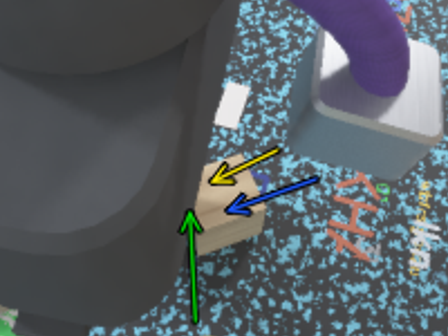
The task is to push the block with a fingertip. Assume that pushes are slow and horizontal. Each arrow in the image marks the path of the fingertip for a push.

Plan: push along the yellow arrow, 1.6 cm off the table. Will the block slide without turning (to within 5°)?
No.
